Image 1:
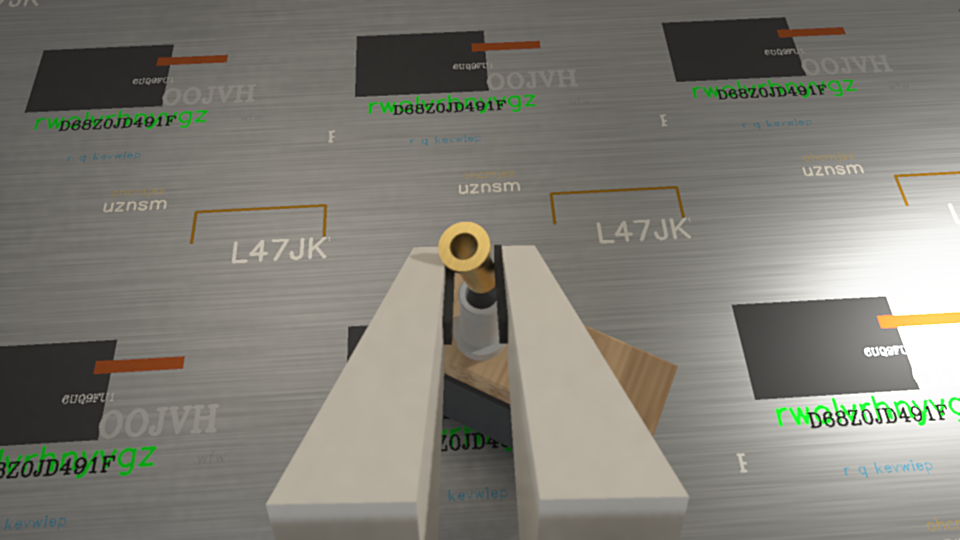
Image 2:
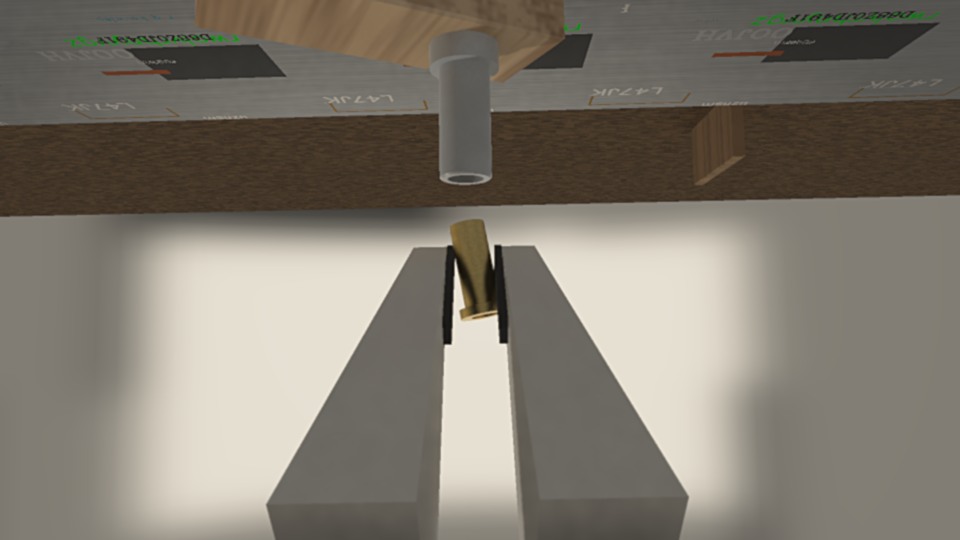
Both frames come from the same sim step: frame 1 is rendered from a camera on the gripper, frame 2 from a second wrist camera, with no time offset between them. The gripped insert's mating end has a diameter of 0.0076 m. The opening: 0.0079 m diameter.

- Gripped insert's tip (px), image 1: (481, 276)
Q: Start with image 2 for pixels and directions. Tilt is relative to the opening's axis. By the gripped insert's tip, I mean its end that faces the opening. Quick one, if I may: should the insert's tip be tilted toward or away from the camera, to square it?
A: Toward
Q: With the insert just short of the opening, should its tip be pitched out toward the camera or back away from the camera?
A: Out toward the camera
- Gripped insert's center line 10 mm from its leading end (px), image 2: (475, 269)
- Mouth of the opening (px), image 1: (481, 293)
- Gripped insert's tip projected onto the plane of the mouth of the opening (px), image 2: (465, 179)
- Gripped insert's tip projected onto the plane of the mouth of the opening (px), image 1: (481, 293)
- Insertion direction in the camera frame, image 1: [0.00, 0.42, 0.91]
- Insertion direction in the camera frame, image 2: [-0.02, -1.00, 0.08]
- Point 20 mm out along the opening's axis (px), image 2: (467, 271)
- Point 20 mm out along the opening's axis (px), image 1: (481, 256)
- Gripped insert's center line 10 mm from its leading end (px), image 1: (473, 262)
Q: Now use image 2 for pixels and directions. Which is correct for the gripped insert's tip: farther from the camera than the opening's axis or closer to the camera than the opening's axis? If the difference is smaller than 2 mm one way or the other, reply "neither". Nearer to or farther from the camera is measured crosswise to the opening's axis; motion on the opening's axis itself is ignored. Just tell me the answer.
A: neither
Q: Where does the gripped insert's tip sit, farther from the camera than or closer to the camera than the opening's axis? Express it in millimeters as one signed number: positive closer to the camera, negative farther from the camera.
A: 0
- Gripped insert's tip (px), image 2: (466, 224)
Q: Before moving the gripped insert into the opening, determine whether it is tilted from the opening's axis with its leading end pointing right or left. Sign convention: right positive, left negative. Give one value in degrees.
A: -10
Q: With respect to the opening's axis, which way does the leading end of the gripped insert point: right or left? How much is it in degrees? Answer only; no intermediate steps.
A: 10° left
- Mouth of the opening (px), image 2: (465, 179)
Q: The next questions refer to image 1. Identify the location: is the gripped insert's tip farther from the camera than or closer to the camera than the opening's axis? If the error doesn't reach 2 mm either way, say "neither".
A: neither
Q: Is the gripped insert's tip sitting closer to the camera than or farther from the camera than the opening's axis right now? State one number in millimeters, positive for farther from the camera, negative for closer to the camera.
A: 0
